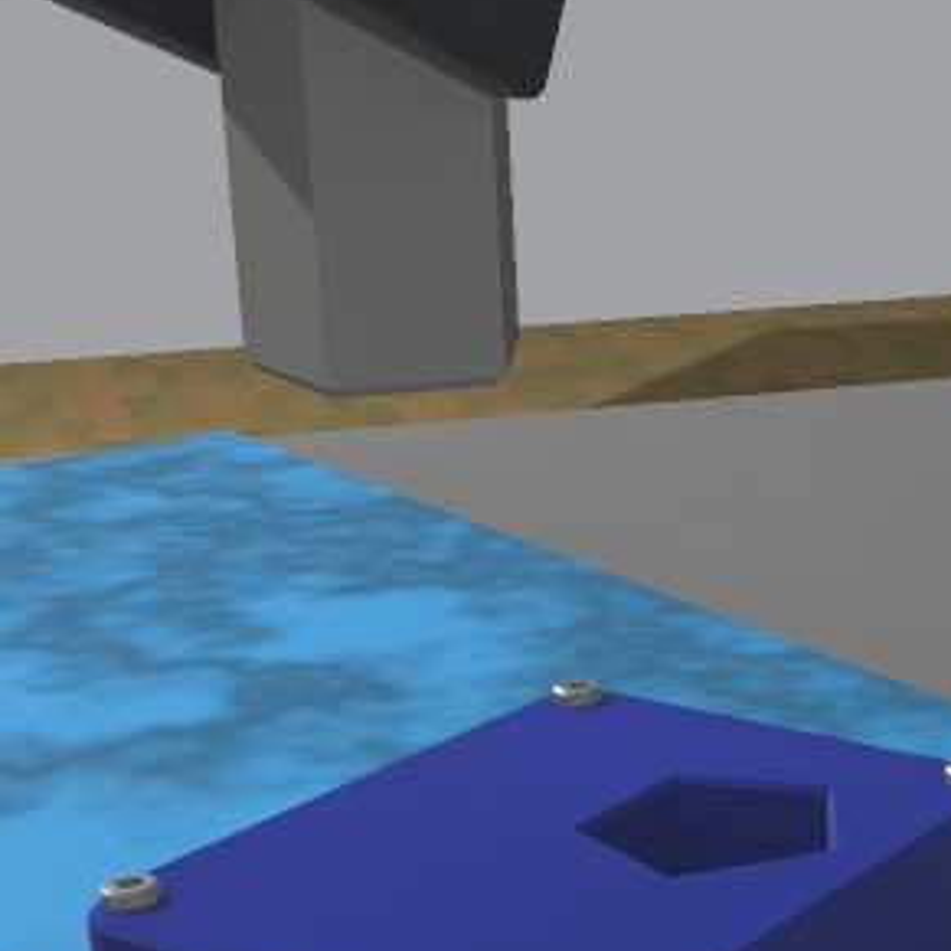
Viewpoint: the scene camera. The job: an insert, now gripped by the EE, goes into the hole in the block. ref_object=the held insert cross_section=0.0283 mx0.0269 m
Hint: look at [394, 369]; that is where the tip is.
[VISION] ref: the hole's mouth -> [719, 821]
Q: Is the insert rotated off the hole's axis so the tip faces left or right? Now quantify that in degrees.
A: Left, 1 deg
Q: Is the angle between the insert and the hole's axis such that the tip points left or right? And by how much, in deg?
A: Left, 1 deg
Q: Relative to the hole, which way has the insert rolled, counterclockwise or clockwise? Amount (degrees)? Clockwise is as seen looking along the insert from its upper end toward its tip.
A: 0 deg
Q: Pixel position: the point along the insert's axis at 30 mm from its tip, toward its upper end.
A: [374, 71]
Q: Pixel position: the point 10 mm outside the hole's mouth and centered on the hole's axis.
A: [715, 737]
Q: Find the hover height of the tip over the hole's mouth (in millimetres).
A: 52 mm
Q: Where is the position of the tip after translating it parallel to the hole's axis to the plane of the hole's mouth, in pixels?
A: [432, 835]
